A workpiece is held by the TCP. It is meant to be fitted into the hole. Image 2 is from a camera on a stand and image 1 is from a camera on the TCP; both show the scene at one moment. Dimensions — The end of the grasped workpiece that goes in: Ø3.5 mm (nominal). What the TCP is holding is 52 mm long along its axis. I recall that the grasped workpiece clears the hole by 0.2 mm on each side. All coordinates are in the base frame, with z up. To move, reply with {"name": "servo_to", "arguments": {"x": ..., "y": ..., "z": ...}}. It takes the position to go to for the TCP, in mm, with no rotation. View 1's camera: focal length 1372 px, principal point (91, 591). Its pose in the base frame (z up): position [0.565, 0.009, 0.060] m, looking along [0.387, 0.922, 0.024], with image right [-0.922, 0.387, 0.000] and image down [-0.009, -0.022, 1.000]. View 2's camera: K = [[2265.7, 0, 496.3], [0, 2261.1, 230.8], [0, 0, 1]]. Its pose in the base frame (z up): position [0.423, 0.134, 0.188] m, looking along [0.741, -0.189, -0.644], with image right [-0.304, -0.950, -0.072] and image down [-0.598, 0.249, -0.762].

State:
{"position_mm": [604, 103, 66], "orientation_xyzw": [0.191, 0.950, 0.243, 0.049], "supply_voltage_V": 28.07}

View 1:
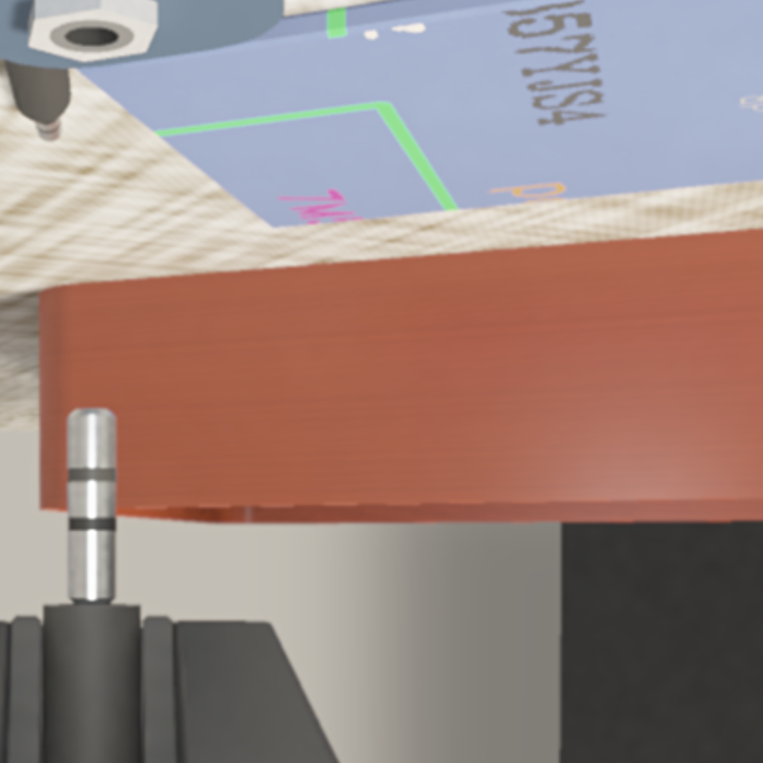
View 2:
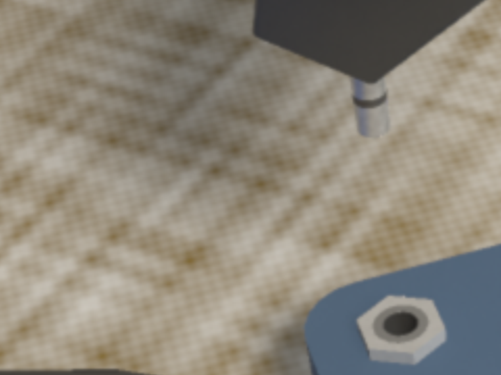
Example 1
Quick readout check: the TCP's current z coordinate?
66 mm
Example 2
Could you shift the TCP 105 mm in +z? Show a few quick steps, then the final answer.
Now at [604, 103, 66]
Move by [0, 0, 105]
x: 604 + 0 = 604
y: 103 + 0 = 103
z: 66 + 105 = 171
Answer: {"name": "servo_to", "arguments": {"x": 604, "y": 103, "z": 171}}
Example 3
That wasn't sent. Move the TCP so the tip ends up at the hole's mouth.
{"name": "servo_to", "arguments": {"x": 604, "y": 103, "z": 39}}
